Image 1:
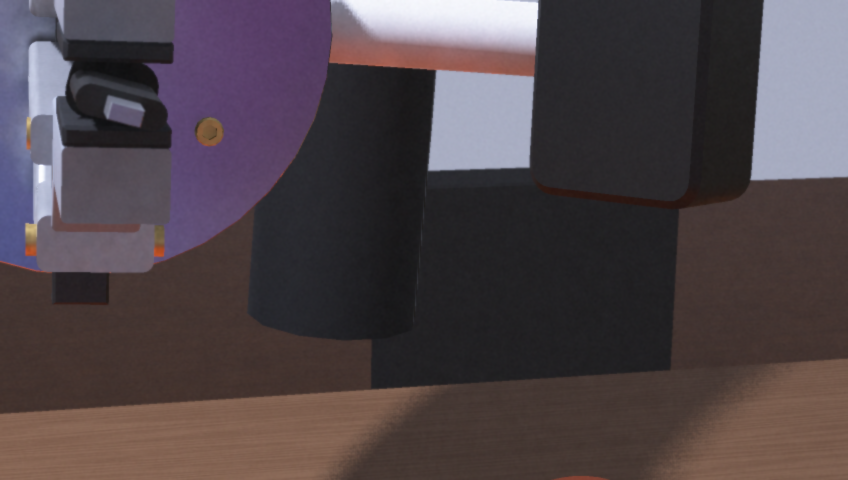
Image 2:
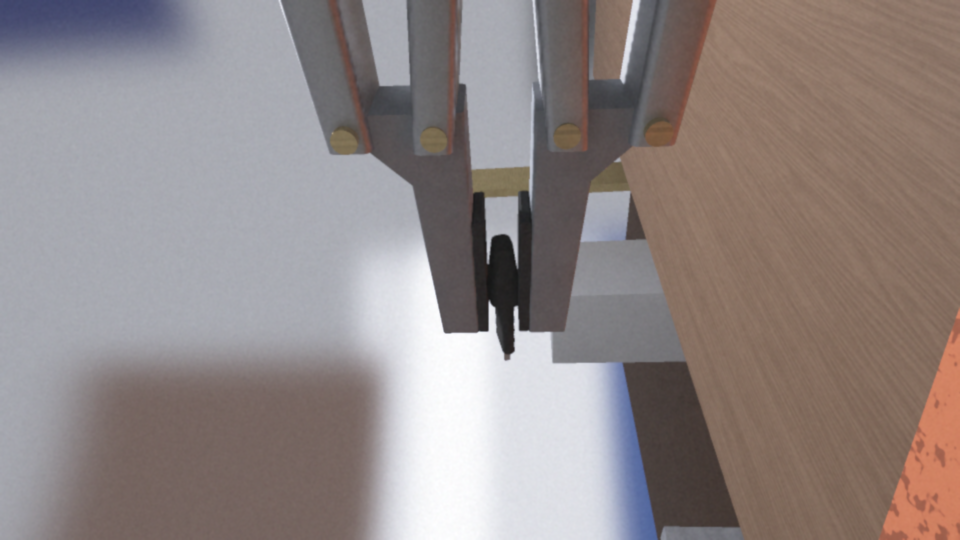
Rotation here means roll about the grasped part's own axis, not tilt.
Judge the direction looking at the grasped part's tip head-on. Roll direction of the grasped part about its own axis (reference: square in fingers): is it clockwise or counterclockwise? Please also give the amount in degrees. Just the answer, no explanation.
Clockwise, 14°

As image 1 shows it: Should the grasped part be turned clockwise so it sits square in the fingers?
No

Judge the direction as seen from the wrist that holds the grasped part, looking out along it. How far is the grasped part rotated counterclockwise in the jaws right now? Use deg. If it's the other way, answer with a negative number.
14

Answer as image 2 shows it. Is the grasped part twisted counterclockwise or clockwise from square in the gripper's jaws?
Counterclockwise
